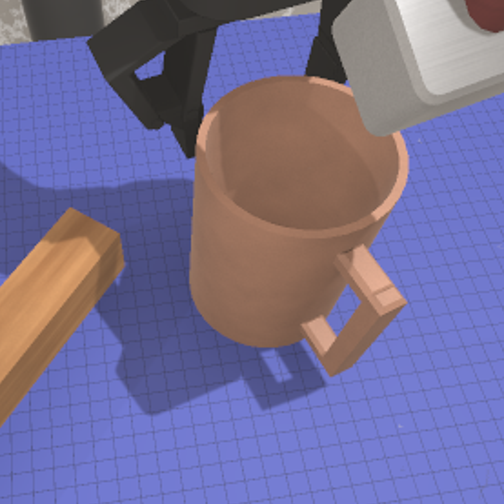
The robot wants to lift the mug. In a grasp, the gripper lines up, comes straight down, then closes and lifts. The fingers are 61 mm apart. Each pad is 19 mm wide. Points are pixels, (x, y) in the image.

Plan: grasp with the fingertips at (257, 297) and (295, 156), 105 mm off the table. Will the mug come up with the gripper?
No
